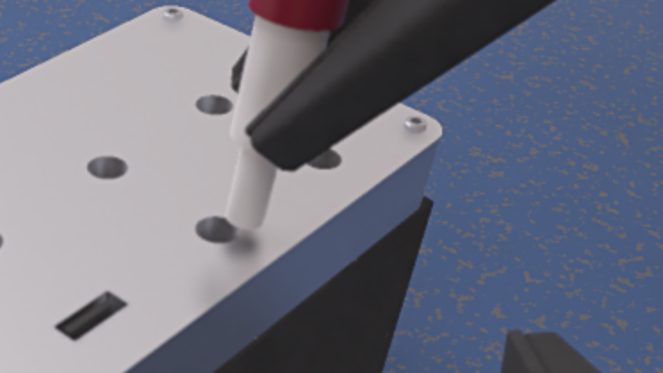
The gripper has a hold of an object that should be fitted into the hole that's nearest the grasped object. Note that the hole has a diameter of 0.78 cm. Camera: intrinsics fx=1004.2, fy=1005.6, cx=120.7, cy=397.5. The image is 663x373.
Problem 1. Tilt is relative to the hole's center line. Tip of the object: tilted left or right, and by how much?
Left by 5°
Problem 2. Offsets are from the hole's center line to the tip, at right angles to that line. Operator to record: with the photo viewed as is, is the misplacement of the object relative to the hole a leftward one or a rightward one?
Rightward
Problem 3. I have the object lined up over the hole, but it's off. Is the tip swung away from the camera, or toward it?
Toward the camera.
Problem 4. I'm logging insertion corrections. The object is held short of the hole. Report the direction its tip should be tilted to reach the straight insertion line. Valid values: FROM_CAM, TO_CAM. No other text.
FROM_CAM
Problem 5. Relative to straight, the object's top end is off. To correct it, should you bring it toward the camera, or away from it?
toward
